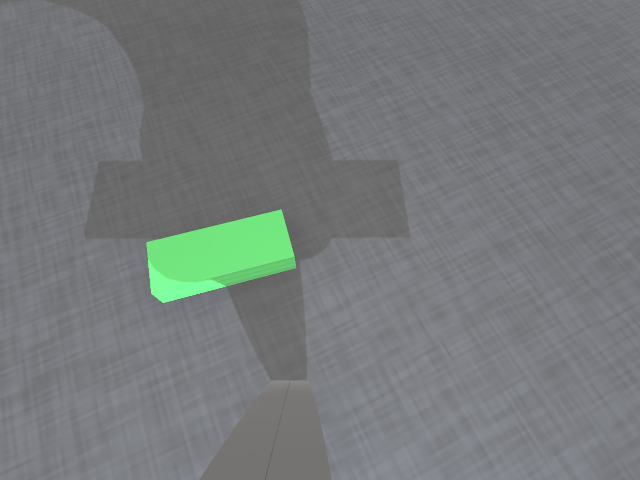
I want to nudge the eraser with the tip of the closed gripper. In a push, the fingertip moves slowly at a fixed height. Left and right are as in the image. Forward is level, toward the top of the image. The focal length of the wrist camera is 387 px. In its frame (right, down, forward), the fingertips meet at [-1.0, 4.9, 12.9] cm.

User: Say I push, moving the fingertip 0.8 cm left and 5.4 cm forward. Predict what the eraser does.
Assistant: It slides, and turns counterclockwise by about 25° (seen from above).
